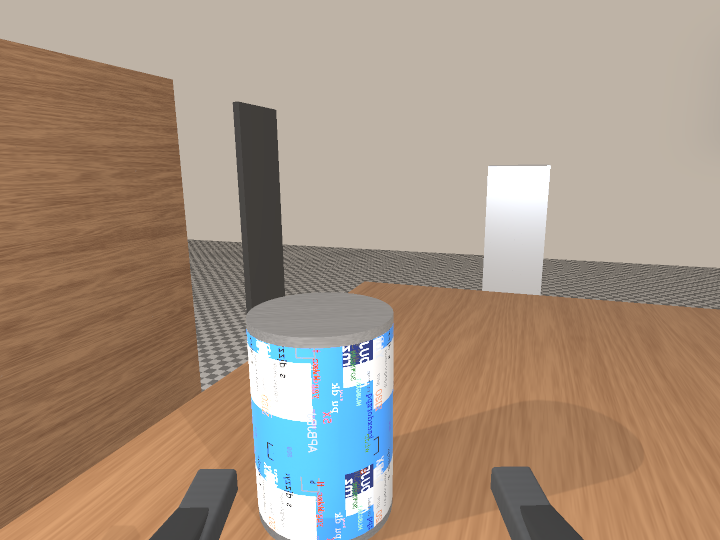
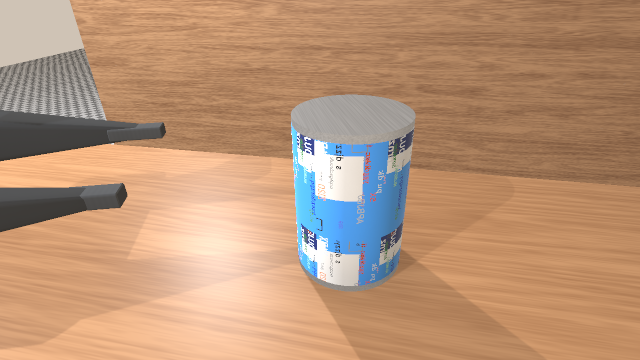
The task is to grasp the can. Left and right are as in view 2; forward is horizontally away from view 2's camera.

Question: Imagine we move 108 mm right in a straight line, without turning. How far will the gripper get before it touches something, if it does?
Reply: About 80 mm
